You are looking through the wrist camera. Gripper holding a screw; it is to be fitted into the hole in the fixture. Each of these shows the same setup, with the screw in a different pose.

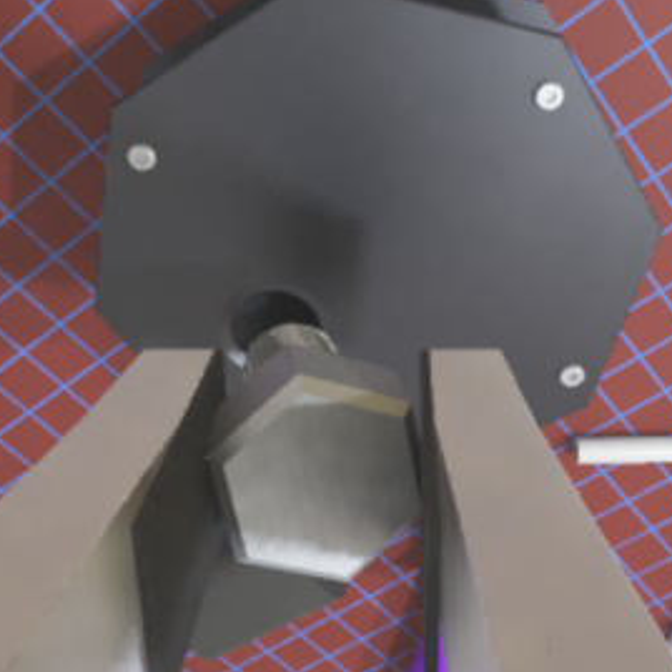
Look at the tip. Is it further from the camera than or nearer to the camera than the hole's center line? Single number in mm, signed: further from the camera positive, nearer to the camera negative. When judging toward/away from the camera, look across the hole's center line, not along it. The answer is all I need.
-3

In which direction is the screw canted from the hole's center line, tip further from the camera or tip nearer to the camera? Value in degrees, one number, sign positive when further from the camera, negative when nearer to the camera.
+18
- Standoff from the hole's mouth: 14 mm

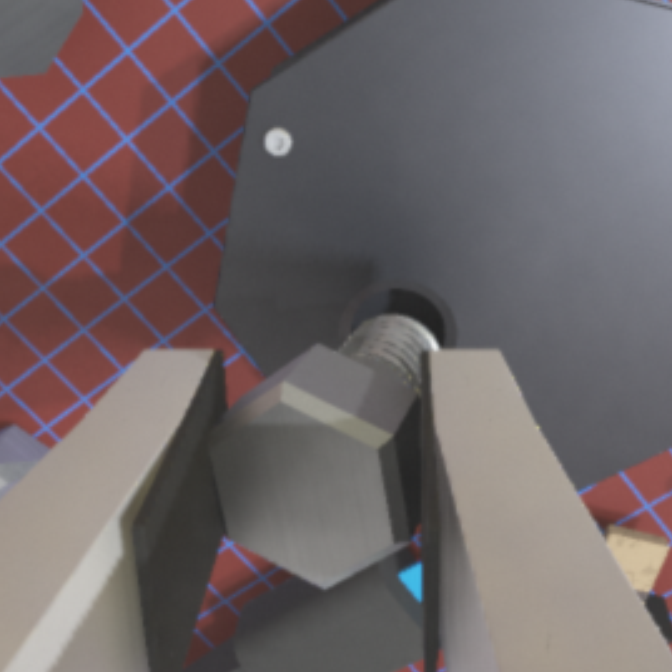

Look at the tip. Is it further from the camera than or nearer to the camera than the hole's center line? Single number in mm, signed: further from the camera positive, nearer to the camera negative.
0

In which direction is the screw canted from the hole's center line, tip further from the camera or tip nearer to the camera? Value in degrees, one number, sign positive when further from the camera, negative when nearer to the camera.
+2
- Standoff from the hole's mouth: 9 mm

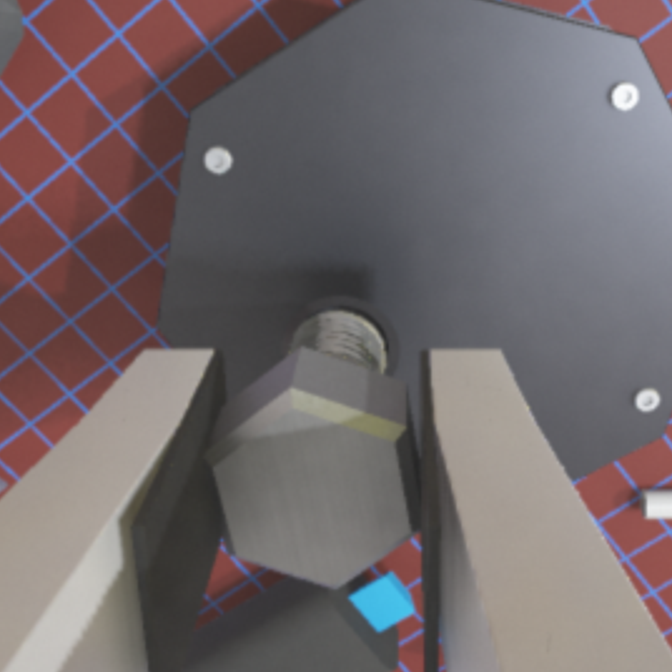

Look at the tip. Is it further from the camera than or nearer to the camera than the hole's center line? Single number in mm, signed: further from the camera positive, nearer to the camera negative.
-3

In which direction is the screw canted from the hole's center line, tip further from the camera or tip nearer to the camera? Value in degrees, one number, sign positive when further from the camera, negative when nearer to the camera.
0
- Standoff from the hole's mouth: 8 mm

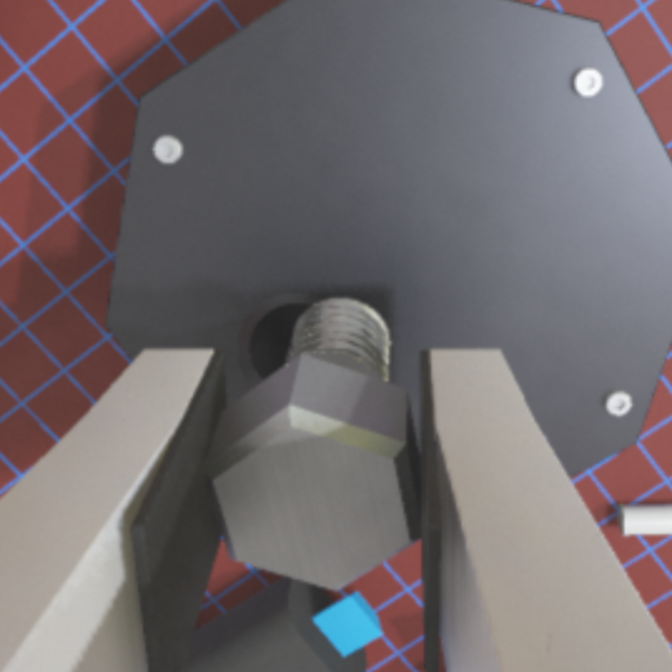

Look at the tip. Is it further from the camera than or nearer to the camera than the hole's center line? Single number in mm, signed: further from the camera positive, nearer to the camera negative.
-5

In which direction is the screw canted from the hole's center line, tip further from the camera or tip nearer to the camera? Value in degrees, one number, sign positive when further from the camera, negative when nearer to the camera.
-9
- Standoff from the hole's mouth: 2 mm
